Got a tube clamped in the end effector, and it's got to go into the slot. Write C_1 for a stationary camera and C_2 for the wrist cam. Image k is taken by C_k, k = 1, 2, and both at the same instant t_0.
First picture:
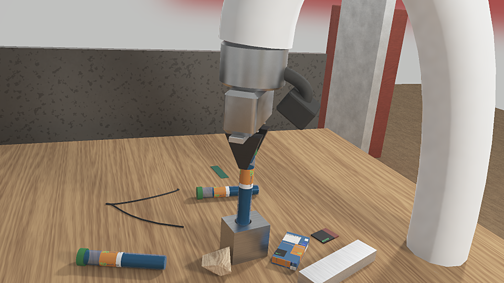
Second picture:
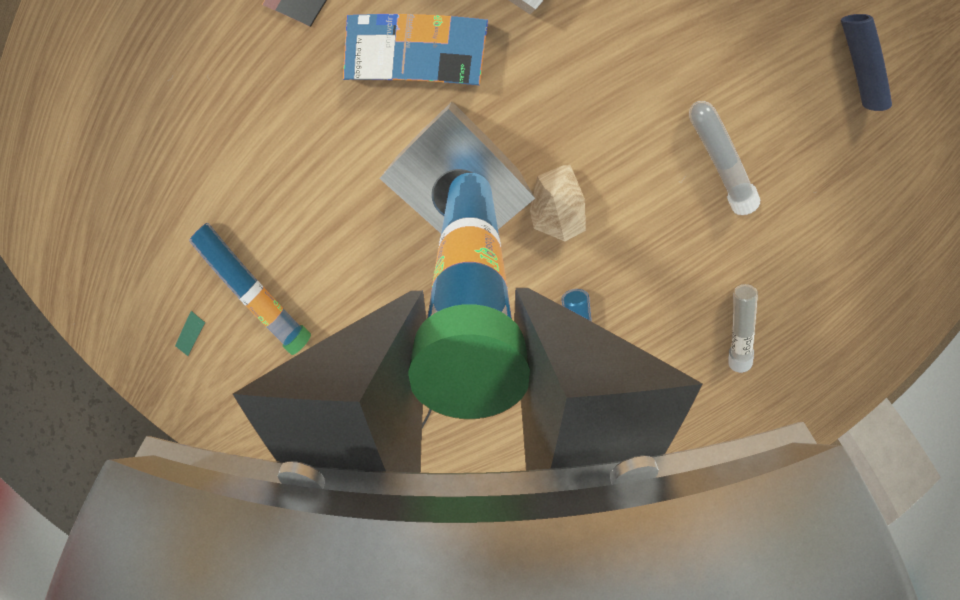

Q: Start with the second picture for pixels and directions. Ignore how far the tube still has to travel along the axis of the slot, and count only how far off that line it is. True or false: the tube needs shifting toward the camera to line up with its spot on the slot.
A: False

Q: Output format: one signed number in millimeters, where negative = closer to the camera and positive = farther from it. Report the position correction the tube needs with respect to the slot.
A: 1

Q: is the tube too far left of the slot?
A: no

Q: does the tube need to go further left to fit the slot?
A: yes

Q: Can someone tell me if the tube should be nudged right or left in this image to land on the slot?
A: It should be nudged left.
